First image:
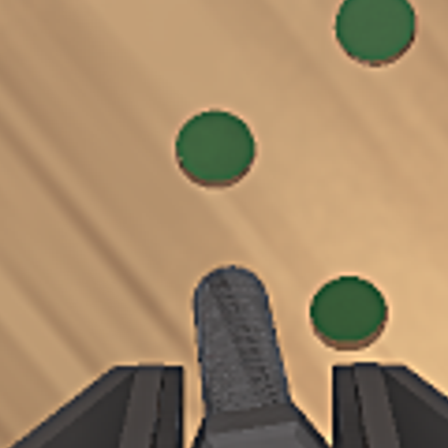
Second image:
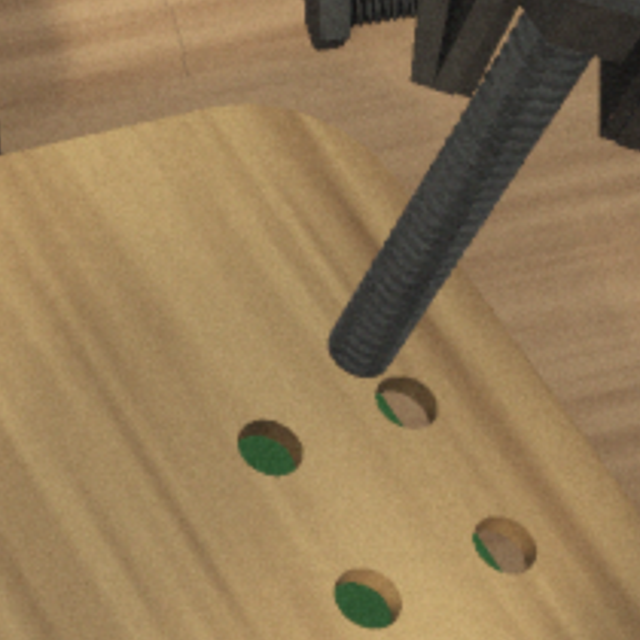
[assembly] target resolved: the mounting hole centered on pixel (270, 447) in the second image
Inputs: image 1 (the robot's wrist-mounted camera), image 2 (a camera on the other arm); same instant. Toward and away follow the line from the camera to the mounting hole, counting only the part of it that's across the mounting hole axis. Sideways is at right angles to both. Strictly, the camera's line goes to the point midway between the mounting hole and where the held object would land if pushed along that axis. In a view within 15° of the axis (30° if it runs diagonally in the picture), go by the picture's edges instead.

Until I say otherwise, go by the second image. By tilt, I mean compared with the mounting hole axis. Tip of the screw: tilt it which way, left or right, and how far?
3° to the right
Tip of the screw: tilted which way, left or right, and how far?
3° to the left
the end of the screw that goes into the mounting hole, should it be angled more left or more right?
right
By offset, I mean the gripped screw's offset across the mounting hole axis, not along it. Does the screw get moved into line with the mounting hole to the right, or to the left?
left
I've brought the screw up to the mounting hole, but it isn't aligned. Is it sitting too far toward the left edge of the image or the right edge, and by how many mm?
The right edge, 3.2 mm
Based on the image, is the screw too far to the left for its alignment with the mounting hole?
No
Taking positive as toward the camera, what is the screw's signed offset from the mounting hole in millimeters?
+6.0 mm
